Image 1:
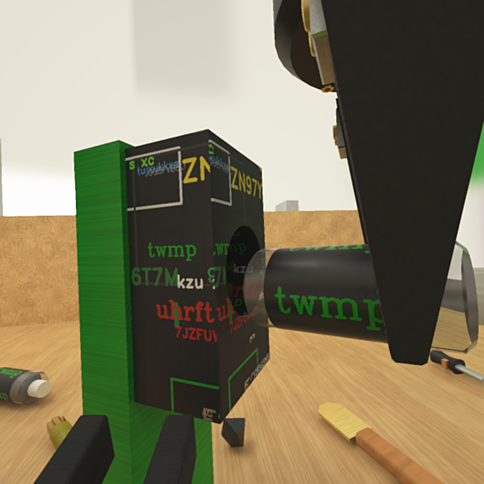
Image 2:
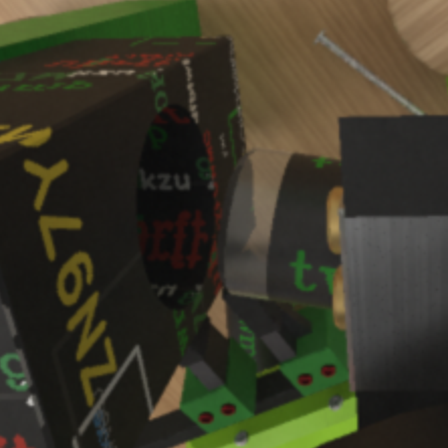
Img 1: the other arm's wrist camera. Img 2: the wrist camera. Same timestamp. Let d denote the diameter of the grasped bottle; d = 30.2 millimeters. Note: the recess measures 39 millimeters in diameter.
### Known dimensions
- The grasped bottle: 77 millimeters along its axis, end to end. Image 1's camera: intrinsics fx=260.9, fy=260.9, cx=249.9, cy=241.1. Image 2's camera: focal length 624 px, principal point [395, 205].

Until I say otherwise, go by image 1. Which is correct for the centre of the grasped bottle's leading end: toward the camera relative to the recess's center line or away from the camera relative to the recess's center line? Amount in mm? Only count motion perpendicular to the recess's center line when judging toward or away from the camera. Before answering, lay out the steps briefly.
Image 1: leading end at [261, 286], recess at [247, 269]
Image 2: leading end at [236, 218], recess at [181, 207]
Let g be the gap along the axis, d the offset away from image 1's camera, and s the offset downward in image 1
s ≈ 6.8 mm
In image 1 it looks 5.8 mm out along the axis: 0.92 g + 0.4 d - 0.01 s = 5.8
In image 2 it looks 2.5 mm across the axis (down is positive): -0.97 d - 0.25 s = 2.5
Solving: g = 8.3 mm, d = -4.3 mm
Answer: Toward, 4.3 mm
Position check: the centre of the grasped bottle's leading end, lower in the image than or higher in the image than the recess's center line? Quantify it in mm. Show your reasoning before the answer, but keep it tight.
Leading end at [261, 286], recess at [247, 269]
Gap along the axis ≈ 8.3 mm
Pushed straight in, it lands at [242, 286]
Its miss has a component of 16.2 px down in the image
Scale that way ≈ 2.37 px/mm
Offset = 16.2 / 2.37 = 6.8 mm
Answer: Lower, 6.8 mm
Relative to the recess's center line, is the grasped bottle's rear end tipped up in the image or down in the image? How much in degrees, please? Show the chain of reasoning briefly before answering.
Leading end at [261, 286]
50 mm back along its center line: [405, 292]
If it were straight, that would be at [403, 290]
The difference has a component of 1.4 px down in the image
At about 3.24 px/mm, that's 1.4 / 3.24 = 0.4 mm
Its rear end leans asin(0.4 / 50) = 0° that way
Answer: 0°
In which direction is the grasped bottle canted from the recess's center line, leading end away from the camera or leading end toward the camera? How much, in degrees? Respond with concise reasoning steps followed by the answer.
If it were straight, the grasped bottle would be seen about 70° from end-on
It's seen about 59° from end-on
Its rear end leans 70 - 59 = 11° toward the camera, so its leading end points away from the camera
Answer: Away, 11°
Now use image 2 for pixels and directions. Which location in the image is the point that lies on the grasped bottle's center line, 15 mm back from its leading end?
[310, 230]
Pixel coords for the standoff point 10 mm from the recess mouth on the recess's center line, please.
[233, 206]
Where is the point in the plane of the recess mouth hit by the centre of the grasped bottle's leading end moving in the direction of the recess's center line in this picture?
[196, 219]
